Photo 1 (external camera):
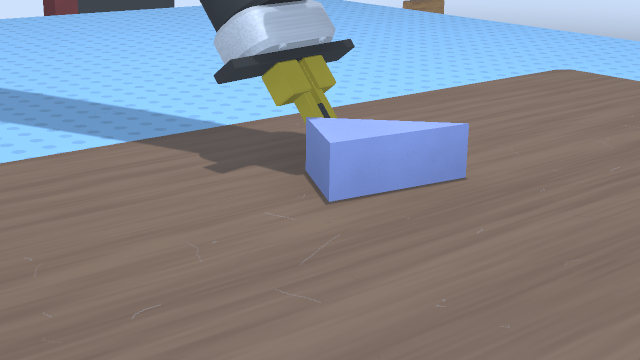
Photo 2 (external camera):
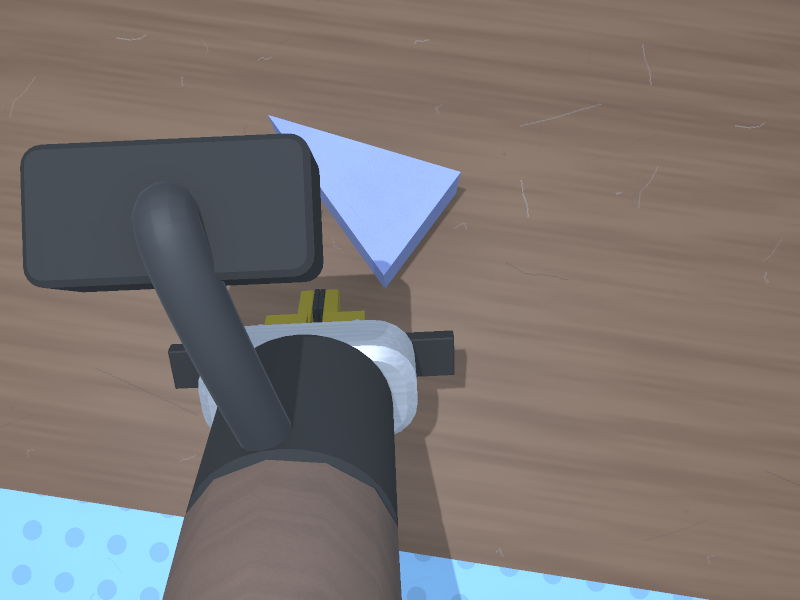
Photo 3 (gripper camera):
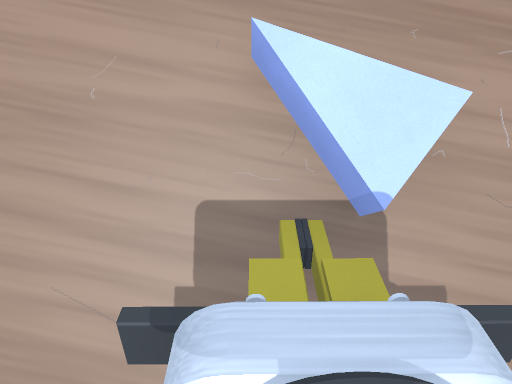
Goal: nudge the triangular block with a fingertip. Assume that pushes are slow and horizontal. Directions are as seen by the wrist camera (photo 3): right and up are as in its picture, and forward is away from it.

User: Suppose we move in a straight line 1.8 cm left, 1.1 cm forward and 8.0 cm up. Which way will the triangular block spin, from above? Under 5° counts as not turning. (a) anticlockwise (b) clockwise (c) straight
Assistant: b

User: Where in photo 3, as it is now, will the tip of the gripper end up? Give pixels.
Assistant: (253, 30)

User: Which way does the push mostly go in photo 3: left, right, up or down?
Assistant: up
